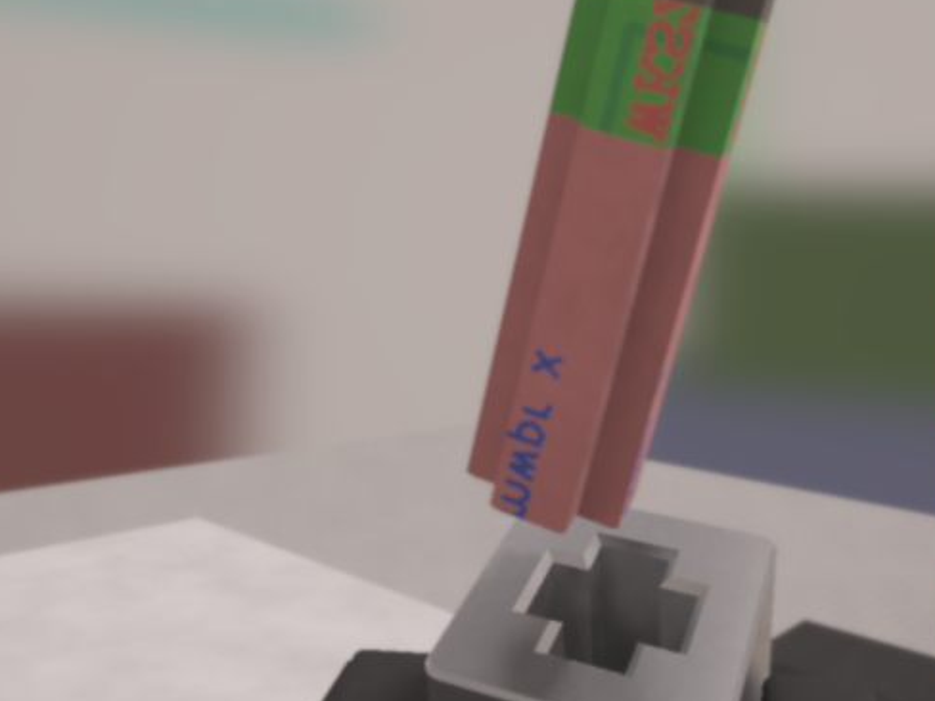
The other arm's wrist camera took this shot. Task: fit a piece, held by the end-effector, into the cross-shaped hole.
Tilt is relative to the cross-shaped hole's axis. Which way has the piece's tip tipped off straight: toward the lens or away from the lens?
Toward the lens, by 8°.
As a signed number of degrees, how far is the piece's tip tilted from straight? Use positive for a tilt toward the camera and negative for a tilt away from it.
+8°
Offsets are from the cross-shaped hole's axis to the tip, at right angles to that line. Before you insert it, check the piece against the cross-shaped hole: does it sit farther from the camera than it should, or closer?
Farther
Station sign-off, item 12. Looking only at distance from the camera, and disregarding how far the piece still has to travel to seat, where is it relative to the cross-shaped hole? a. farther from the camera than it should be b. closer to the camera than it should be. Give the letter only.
a
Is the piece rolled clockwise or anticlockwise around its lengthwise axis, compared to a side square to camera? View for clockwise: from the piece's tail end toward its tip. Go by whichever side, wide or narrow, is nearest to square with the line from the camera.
clockwise
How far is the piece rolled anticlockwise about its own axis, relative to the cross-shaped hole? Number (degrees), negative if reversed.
3
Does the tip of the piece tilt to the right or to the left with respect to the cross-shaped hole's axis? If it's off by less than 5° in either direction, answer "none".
left
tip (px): (550,488)
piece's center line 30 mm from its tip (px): (648,107)
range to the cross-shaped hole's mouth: 7.9 cm
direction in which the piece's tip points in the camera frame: [-0.23, 0.94, 0.25]
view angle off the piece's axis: 61°
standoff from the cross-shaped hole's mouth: 8.5 mm
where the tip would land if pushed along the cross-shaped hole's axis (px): (555,575)
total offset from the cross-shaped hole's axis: 5.1 mm
